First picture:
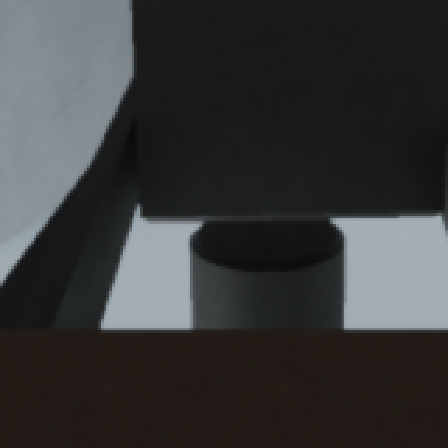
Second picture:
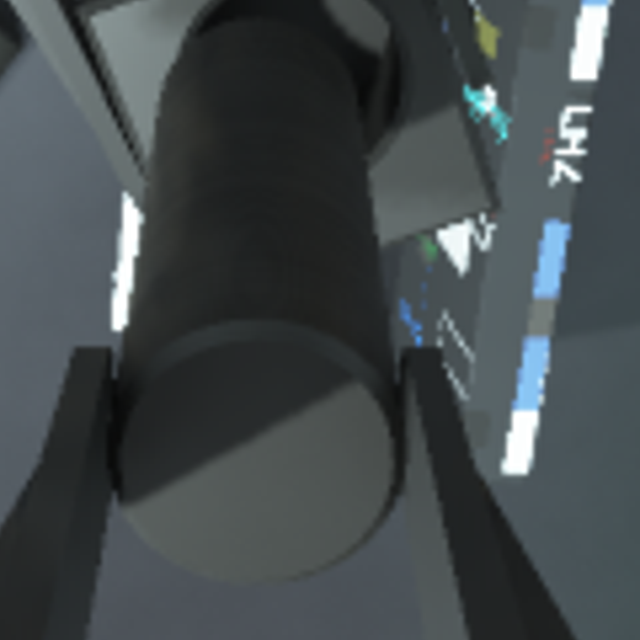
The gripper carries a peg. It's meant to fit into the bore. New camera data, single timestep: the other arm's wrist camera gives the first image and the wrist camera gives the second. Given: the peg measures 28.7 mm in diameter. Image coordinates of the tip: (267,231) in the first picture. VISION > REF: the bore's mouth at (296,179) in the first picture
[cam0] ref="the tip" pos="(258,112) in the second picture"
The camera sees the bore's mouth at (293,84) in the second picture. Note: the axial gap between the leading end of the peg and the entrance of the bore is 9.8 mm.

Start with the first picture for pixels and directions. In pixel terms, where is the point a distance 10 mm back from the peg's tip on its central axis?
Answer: (268,282)

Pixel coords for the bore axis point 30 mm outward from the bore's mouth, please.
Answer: (296,329)

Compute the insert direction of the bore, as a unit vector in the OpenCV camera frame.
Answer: [0.00, -0.97, -0.25]

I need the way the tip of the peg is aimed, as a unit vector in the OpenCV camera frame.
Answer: [0.00, -0.97, -0.25]

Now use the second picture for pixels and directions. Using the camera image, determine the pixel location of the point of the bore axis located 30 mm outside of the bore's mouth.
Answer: (297,151)

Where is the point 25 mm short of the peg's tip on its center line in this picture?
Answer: (257,171)

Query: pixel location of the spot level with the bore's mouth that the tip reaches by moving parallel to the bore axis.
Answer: (258,91)

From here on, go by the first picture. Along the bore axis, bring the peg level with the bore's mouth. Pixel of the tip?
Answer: (267,181)

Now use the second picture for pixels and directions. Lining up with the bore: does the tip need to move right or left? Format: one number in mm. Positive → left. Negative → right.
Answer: -5.3

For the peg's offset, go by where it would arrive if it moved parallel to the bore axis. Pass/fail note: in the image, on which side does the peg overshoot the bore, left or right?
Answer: Left
